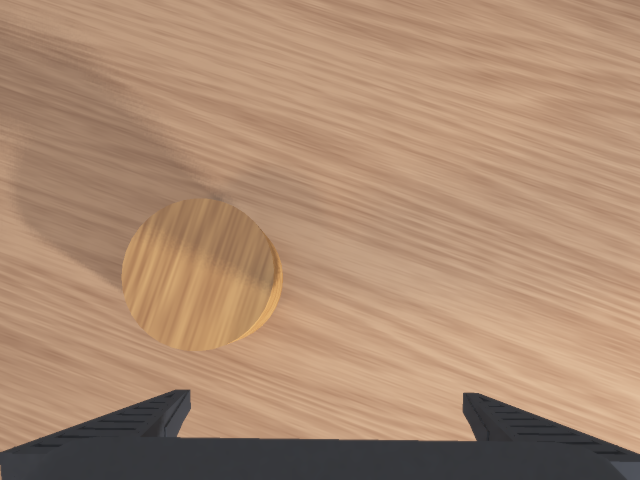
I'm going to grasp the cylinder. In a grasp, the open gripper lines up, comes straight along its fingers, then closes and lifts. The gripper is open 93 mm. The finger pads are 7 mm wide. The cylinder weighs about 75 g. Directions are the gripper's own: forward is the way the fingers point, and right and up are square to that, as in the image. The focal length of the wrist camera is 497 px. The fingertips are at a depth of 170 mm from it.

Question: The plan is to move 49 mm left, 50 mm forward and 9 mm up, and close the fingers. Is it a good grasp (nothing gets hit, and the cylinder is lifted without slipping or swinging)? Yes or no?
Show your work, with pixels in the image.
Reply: Open fingertips: [109, 328] and [320, 330]
Their height above the table: 21 mm
Way in: clear.
The fingers overlap it by 23 mm from their tips.
They meet a corner or a slope.
That's too steep for friction to hold.
Answer: No

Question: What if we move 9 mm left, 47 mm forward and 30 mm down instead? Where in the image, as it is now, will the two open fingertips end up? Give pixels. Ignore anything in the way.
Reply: [202, 415] and [411, 417]

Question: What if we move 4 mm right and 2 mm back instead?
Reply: [201, 401] and [476, 404]

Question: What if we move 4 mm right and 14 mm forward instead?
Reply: [211, 382] and [463, 385]

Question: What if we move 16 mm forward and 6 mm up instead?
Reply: [202, 365] and [451, 368]

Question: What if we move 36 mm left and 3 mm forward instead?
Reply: [91, 394] and [357, 397]

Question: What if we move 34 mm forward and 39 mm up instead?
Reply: [211, 268] and [443, 270]

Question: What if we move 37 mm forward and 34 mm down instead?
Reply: [216, 436] and [435, 438]

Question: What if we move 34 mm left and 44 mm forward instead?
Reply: [139, 352] and [355, 354]
